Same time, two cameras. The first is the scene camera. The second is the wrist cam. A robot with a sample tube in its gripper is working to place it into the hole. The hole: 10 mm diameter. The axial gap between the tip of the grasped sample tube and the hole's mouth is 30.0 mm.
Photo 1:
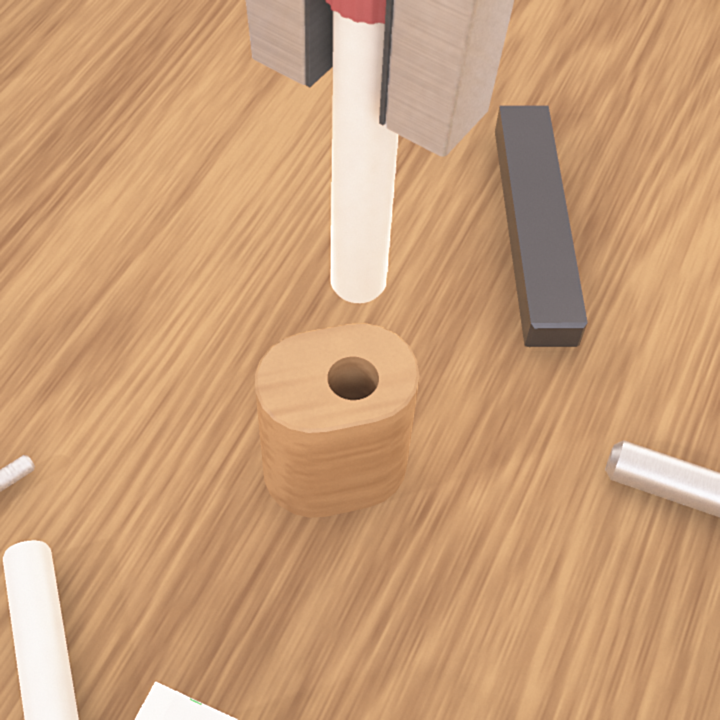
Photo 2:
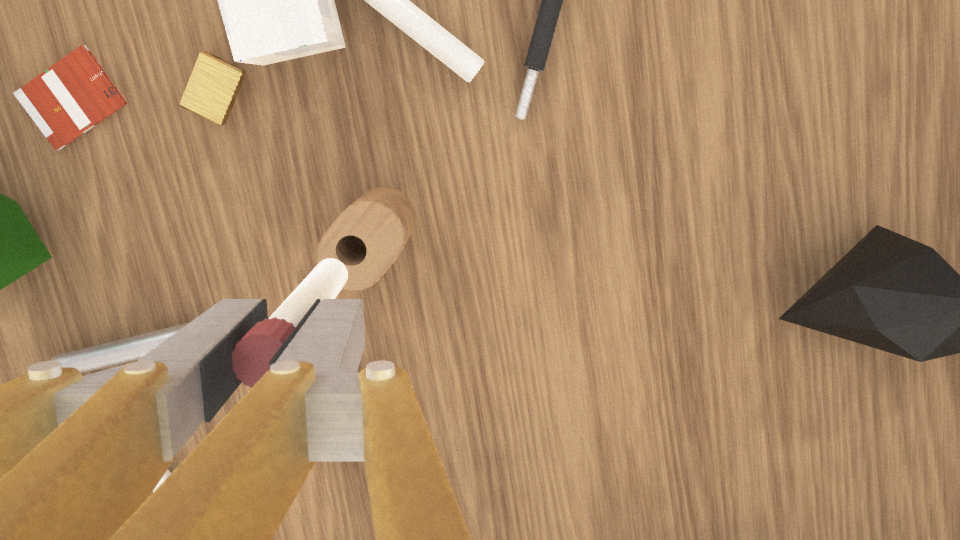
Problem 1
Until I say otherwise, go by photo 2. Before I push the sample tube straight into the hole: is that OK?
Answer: Yes. It's lined up and straight, so slide it straight in.
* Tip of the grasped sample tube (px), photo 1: (358, 283)
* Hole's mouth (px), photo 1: (353, 378)
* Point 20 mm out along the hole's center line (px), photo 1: (355, 317)
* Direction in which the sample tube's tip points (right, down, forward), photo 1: [-0.03, 0.56, 0.83]
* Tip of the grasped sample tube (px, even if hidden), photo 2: (332, 273)
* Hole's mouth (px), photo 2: (351, 250)
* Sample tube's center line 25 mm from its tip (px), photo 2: (312, 298)
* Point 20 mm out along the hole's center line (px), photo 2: (339, 264)
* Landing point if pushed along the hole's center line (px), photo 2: (350, 251)
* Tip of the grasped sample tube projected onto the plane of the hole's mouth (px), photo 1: (354, 377)
